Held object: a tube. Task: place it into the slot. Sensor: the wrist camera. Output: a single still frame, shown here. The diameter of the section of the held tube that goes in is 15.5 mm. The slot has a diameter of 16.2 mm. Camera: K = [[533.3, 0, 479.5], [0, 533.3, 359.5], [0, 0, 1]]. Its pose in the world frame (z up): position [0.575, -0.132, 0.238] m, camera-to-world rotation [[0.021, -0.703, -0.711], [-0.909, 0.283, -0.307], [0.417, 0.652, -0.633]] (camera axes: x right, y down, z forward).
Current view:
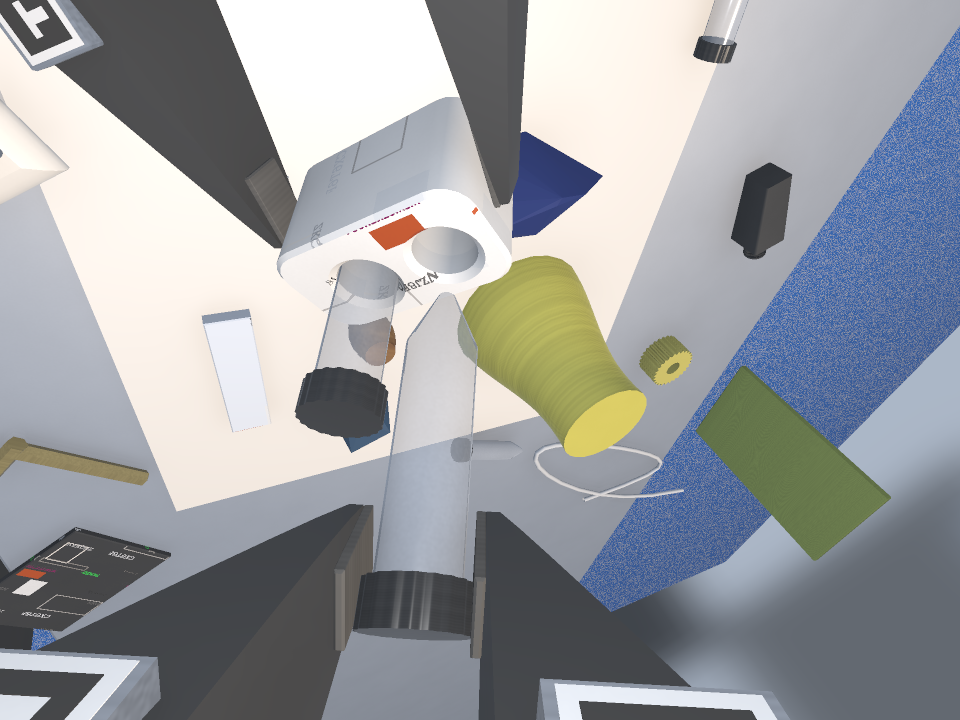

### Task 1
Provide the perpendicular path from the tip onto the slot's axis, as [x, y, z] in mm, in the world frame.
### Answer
[0.6, 1.5, -0.6]

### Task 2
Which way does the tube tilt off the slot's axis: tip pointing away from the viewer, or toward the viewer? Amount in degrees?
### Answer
0°

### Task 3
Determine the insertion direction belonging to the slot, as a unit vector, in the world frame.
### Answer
[0.22, -0.44, -0.87]

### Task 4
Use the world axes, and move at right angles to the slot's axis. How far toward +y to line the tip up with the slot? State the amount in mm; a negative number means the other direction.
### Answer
1.5

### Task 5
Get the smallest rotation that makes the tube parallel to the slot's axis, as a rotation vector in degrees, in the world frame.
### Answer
[0, 0, 0]

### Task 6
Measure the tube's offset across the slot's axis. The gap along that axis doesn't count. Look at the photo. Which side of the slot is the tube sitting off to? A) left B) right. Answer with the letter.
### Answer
B

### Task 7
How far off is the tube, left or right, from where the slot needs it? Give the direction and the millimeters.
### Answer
1.7 mm right
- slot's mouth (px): (444, 257)
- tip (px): (447, 297)
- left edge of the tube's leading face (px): (438, 296)
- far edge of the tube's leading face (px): (446, 302)
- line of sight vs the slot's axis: 48°
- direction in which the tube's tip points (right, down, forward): [0.05, -0.85, 0.53]
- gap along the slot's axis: 11.7 mm
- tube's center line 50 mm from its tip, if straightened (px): (424, 515)
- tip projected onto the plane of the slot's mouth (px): (451, 259)
